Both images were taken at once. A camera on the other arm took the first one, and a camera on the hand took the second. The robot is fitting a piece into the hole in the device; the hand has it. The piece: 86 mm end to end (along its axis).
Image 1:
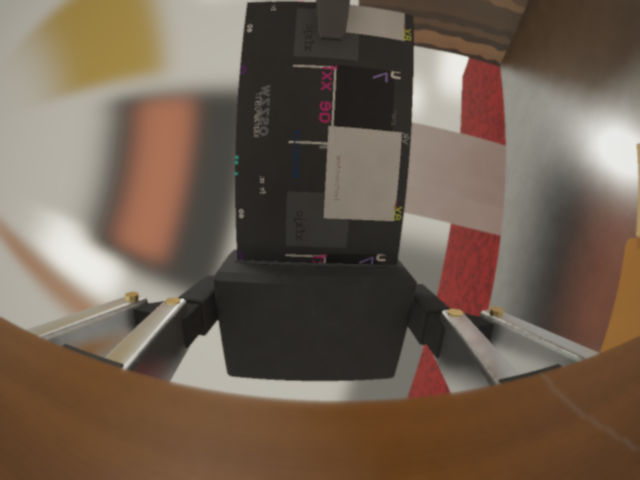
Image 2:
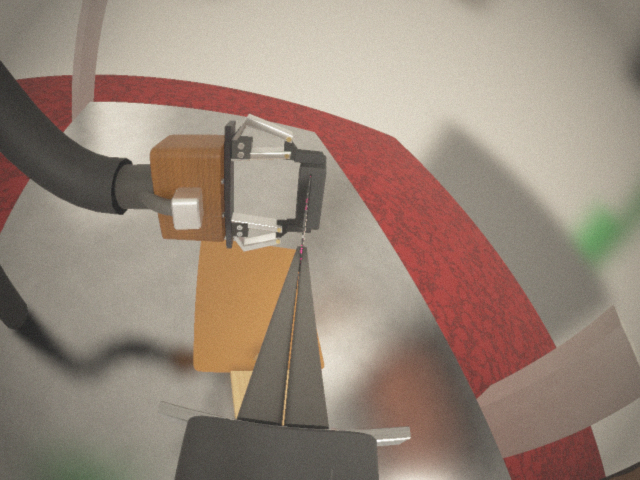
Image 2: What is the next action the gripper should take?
It's lined up and straight, so guide it straight in.
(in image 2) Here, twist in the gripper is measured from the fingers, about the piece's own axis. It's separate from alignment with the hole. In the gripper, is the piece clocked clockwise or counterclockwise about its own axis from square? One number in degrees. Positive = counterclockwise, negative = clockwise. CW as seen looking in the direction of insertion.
0.0
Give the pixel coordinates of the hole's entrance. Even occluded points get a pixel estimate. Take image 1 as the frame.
x=318, y=264
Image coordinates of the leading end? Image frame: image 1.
x=318, y=262
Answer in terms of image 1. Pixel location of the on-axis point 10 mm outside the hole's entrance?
x=319, y=235
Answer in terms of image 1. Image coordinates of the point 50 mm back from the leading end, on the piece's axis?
x=326, y=105
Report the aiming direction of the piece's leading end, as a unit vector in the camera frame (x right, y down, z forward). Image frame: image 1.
[-0.05, 0.96, 0.28]
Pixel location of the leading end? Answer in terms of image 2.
x=307, y=202
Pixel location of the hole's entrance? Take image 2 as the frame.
x=307, y=201
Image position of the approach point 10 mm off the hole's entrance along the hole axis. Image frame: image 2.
x=307, y=206
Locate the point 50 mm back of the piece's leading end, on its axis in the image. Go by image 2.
x=304, y=232
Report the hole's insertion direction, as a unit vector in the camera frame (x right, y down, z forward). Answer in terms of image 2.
[0.03, -0.60, 0.80]
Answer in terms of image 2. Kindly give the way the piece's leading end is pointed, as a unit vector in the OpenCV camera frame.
[0.03, -0.60, 0.80]
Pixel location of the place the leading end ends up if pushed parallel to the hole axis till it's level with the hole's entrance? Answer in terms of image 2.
x=307, y=201
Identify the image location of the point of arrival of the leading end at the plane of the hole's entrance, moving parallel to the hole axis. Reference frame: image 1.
x=318, y=264
